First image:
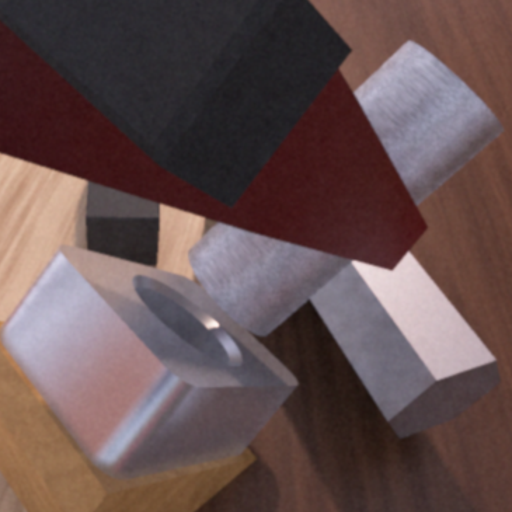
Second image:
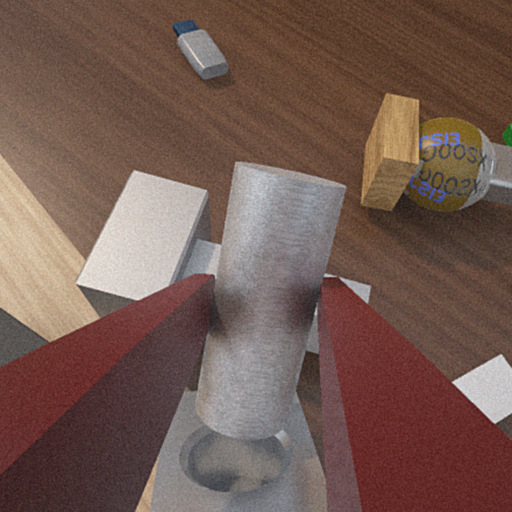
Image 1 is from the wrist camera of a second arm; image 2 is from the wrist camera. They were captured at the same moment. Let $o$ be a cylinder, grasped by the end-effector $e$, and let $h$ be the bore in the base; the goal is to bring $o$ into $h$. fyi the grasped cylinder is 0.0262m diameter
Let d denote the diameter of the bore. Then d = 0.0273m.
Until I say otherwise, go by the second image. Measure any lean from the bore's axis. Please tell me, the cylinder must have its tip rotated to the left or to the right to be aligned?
To the right.
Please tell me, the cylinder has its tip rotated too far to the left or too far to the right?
Too far to the left.
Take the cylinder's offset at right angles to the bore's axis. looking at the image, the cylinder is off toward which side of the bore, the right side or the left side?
the right side
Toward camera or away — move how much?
4.1 mm toward the camera.
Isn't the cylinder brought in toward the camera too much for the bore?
No
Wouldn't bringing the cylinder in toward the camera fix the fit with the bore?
Yes
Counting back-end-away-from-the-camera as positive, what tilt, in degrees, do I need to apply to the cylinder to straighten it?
1.6 degrees
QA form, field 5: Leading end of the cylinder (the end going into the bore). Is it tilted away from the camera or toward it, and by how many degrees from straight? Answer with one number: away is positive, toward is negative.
1.6°
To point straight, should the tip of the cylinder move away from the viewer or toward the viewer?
toward
